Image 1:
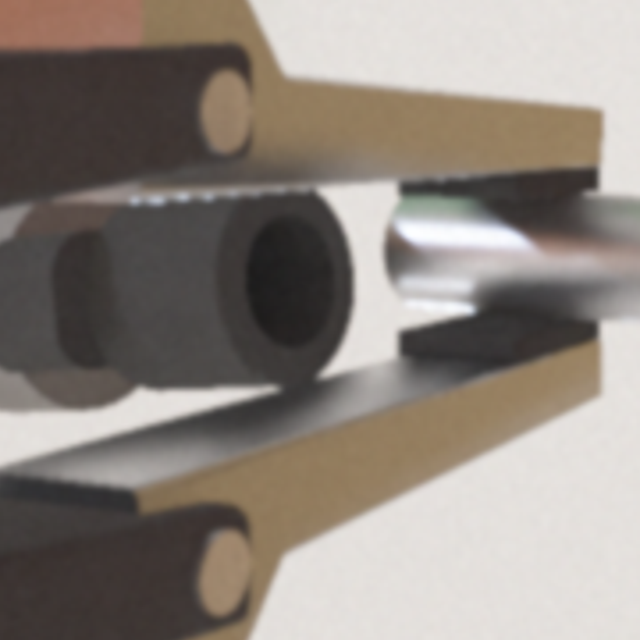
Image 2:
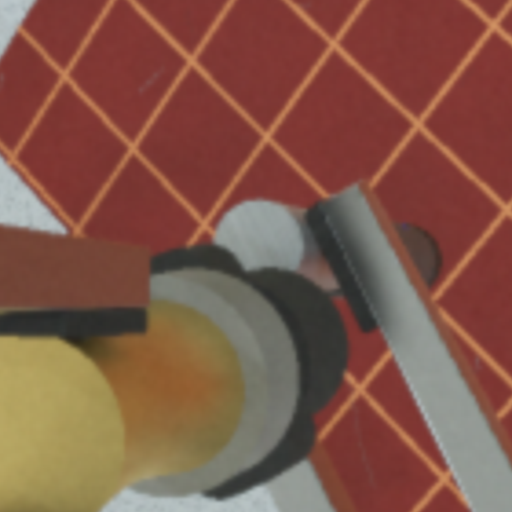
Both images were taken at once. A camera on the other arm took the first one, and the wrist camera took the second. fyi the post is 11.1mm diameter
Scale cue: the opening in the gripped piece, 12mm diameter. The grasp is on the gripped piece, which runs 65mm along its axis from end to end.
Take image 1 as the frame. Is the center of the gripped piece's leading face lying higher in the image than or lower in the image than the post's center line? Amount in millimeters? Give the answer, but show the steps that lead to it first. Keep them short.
Leading end at (291, 280), post at (420, 246)
Gap along the axis ≈ 5.0 mm
Pushed straight on, it lands at (334, 284)
Its miss has a component of 43.4 px down in the image
Scale that way ≈ 11.1 px/mm
Offset = 43.4 / 11.1 = 3.9 mm
Answer: 3.9 mm lower
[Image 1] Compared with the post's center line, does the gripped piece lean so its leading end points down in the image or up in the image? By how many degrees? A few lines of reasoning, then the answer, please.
Leading end at (291, 280)
30 mm back along its center line: (56, 298)
If it were straight, that would be at (64, 263)
The difference has a component of 35.6 px down in the image
At about 10.26 px/mm, that's 35.6 / 10.26 = 3.5 mm
Its back end leans asin(3.5 / 30) = 7° that way, so its leading end points up in the image
Answer: 7° up
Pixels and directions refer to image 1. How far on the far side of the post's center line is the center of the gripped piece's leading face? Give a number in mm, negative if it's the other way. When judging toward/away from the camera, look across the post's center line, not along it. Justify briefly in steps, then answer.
Image 1: leading end at (291, 280), post at (420, 246)
Image 2: leading end at (272, 346), post at (258, 245)
Let g be the gap along the axis, d the offset away from image 1's camera, and s the offset downward in image 1
s ≈ 3.9 mm
In image 1 it looks 11.2 mm out along the axis: 0.78 g - 0.62 d + 0.01 s = 11.2
In image 2 it looks 11.6 mm across the axis (down is positive): -0.79 d + 0.62 s = 11.6
Solving: g = 5.1 mm, d = -11.6 mm
Answer: -11.6
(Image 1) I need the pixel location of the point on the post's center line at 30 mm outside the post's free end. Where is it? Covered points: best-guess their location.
(191, 233)
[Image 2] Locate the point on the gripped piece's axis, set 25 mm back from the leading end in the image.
(198, 374)
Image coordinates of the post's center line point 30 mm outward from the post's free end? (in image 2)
(190, 238)
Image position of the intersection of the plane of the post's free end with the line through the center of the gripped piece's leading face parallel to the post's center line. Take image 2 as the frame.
(281, 345)
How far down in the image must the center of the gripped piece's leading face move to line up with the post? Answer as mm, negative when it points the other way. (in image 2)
-12.0
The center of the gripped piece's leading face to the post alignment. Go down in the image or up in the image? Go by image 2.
up
